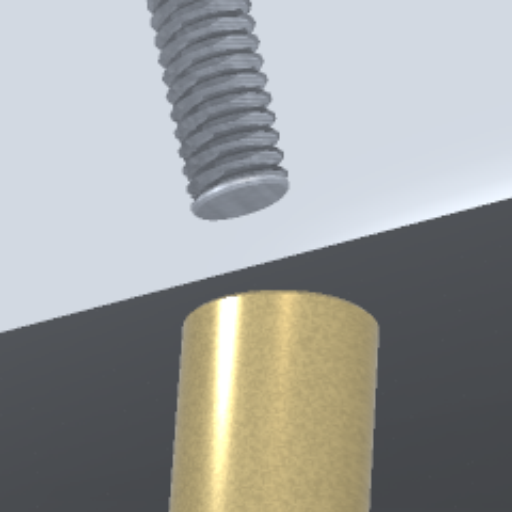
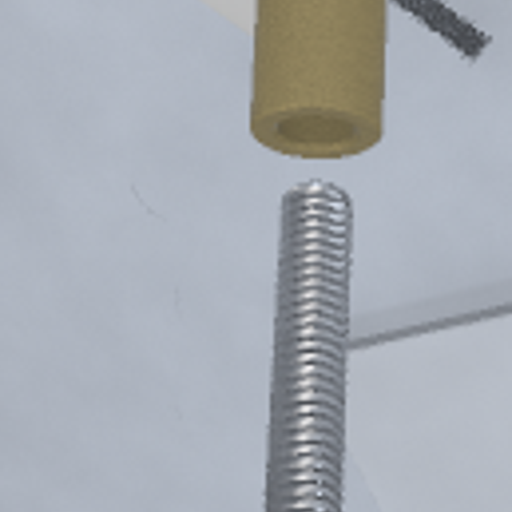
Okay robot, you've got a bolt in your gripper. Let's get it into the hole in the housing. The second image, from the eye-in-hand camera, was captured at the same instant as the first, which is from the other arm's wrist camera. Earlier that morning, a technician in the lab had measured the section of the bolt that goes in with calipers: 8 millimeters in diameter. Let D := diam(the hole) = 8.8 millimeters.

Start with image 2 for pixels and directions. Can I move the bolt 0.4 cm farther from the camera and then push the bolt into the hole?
No. Tilt the bolt's rear end 17.5° farther from the camera, pivoting on its tip. Then make that move, and push it straight in.
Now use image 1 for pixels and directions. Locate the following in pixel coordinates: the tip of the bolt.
(241, 202)
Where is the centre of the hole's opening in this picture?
(279, 325)
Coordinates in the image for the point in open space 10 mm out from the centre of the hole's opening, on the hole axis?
(287, 204)
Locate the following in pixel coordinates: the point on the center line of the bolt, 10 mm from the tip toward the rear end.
(214, 80)
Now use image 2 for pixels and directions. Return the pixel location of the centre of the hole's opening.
(316, 134)
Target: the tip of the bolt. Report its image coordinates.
(316, 202)
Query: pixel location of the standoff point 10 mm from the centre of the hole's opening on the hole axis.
(312, 218)
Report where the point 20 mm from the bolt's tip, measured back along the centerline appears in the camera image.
(310, 355)
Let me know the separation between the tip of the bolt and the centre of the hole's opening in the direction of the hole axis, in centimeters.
1.0
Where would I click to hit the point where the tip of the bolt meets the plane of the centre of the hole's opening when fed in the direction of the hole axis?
(320, 120)
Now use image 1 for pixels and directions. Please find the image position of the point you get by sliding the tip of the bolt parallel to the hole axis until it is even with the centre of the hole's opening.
(233, 318)
